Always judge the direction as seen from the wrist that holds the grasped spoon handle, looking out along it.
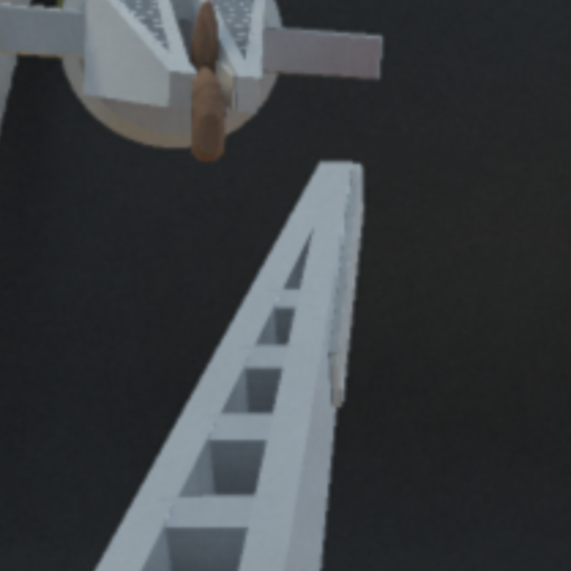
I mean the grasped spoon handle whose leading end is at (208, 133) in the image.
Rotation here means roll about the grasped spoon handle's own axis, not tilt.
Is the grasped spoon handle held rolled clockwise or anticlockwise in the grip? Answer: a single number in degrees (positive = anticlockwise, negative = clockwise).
0
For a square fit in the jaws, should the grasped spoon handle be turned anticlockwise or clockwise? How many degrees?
0°
